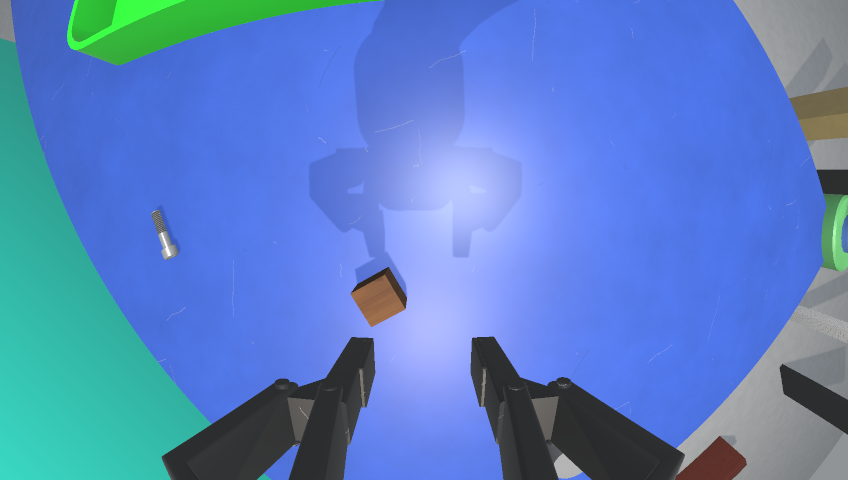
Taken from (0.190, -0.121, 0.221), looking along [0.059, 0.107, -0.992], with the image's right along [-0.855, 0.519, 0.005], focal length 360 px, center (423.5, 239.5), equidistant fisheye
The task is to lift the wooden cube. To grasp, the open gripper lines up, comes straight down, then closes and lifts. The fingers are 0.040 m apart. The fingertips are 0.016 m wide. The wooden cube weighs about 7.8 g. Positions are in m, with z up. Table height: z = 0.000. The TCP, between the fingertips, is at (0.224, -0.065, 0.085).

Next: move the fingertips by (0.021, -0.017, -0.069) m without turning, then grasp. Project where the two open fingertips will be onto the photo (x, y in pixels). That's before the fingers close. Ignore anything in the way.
(345, 300) and (411, 300)

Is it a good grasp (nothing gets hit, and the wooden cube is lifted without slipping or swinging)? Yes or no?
Yes

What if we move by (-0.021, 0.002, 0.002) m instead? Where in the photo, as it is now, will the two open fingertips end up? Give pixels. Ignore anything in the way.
(421, 336) and (518, 334)

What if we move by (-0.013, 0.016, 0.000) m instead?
(421, 370) and (514, 367)

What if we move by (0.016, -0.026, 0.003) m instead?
(306, 324) and (404, 327)

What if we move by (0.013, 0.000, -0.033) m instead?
(361, 339) and (440, 340)

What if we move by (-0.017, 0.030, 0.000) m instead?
(446, 389) and (535, 384)

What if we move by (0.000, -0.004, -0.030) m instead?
(377, 323) and (458, 322)

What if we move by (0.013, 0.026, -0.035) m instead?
(389, 376) and (464, 375)
